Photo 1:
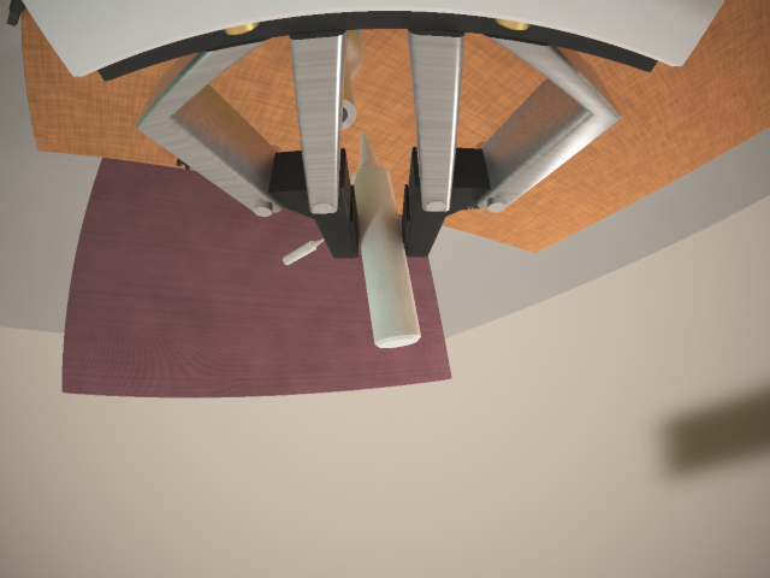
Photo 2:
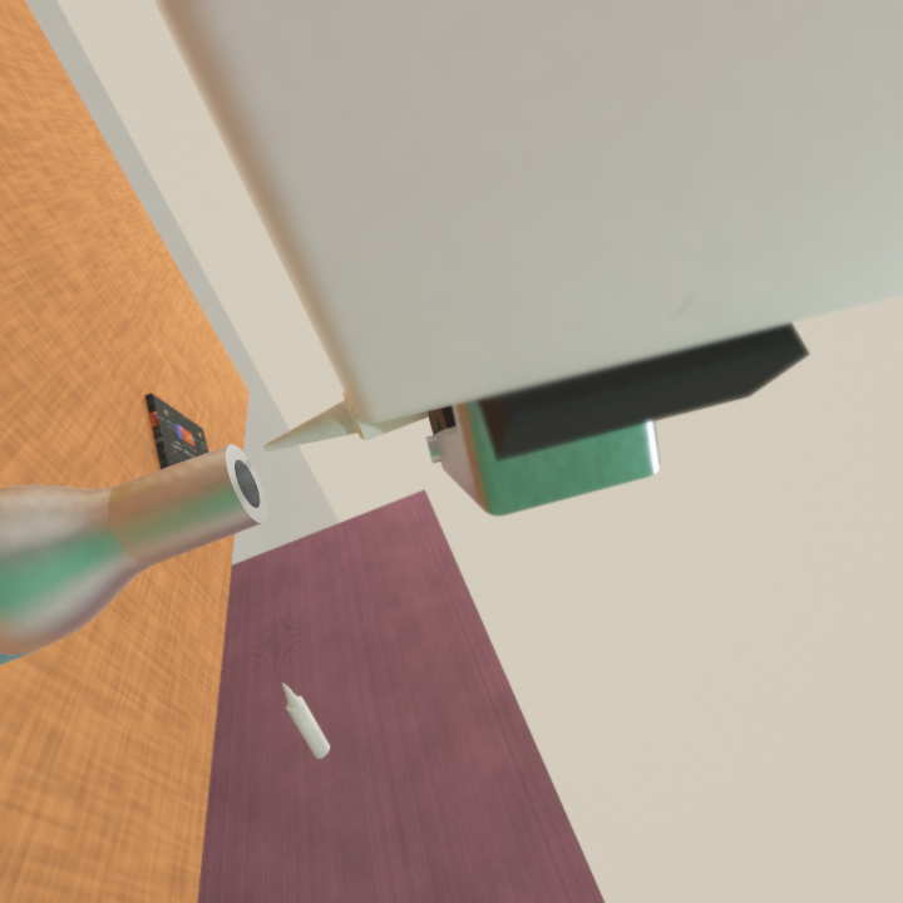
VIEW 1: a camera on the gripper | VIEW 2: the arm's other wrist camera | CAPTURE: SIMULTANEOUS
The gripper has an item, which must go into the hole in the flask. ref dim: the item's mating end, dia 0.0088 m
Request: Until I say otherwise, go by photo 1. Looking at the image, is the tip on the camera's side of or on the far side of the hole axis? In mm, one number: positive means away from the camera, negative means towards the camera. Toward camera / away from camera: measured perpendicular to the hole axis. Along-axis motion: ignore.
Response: 9.0
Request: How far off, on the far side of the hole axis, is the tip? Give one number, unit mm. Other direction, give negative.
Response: 9.0
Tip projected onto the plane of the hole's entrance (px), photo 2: (252, 452)
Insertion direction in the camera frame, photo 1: [-0.15, -0.93, 0.32]
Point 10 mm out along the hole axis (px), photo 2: (292, 466)
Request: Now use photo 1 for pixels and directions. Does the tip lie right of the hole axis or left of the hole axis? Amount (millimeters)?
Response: Right, 10.7 mm
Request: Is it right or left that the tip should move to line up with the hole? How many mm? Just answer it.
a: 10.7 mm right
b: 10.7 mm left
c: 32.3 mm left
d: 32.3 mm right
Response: b
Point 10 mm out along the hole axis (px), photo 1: (334, 133)
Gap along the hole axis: 3.1 mm
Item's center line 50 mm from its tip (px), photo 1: (381, 243)
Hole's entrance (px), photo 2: (247, 483)
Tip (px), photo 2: (265, 448)
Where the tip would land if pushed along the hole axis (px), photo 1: (362, 128)
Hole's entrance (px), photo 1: (333, 115)
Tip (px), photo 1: (363, 133)
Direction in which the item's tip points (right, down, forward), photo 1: [-0.15, -0.93, 0.32]
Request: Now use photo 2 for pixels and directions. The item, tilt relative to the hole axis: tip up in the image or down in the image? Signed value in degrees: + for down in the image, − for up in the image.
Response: 0
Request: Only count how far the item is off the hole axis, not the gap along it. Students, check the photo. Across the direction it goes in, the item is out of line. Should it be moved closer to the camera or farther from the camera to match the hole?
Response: Closer
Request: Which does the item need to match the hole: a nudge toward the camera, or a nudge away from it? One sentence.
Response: It needs a nudge toward the camera.
